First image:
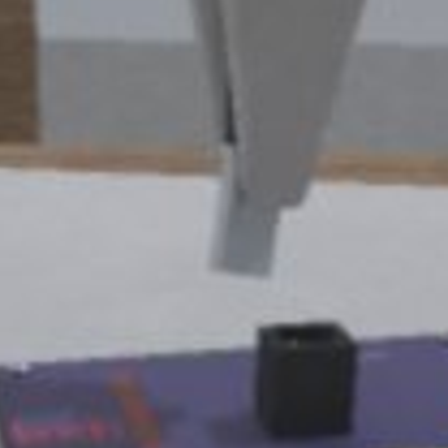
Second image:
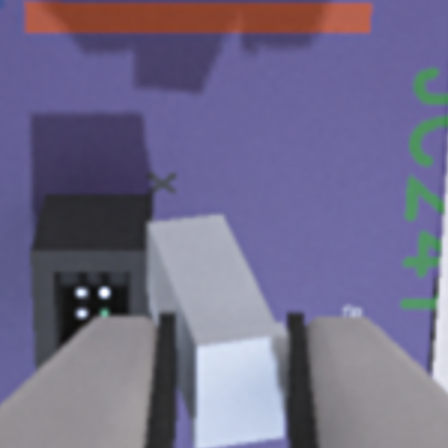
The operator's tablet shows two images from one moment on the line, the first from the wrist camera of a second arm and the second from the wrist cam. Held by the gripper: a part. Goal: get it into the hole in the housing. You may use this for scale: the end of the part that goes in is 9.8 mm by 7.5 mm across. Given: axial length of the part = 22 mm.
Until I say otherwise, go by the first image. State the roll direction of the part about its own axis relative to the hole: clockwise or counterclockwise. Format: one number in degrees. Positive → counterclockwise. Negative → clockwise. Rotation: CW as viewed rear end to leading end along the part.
1
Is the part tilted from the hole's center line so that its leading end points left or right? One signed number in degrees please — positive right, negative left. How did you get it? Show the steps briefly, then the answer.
Leading end at [239, 274]
10 mm back along its center line: [246, 218]
If it were straight, that would be at [240, 220]
The difference has a component of 5.8 px right
At about 5.6 px/mm, that's 5.8 / 5.6 = 1.0 mm
Its rear end leans asin(1.0 / 10) = 6° that way, so its leading end points left
So: -6
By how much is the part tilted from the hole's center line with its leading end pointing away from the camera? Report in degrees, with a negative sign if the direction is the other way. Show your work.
If it were straight, the part would be seen about 72° from end-on
It's seen about 87° from end-on
Its rear end leans 87 - 72 = 15° away from the camera, so its leading end points towards the camera
So: -15
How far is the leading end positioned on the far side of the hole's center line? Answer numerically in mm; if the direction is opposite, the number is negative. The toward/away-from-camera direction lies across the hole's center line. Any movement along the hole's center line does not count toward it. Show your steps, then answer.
The first image: leading end at [239, 274], hole at [307, 334]
The second image: leading end at [184, 258], hole at [92, 315]
Let g be the gap along the axis, d the offset away from the first image's camera, and s the offset to the right in the first image
s ≈ -12.6 mm
In the first image it looks 10.5 mm out along the axis: 0.94 g + 0.35 d + 0.01 s = 10.5
In the second image it looks 8.3 mm across the axis (right is positive): 0.99 d - 0.13 s = 8.3
Solving: g = 8.8 mm, d = 6.7 mm
So: 6.7
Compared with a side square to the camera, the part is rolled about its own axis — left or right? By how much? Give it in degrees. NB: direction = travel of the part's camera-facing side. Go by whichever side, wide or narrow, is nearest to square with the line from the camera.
Hard to tell from this view: probably between 7° left and 31° right. I'd look again from closer, or from another side.
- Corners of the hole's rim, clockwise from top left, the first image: [273, 328], [328, 325], [341, 340], [285, 344]
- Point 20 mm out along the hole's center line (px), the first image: [312, 225]
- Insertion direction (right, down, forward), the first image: [0.01, 0.89, 0.46]
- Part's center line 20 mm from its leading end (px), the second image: [235, 378]
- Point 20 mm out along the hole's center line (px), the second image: [79, 404]
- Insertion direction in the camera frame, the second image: [-0.03, -0.37, 0.93]
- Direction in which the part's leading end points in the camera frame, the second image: [-0.25, -0.51, 0.82]
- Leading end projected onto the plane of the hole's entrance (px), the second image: [184, 226]
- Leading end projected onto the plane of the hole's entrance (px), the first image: [237, 319]
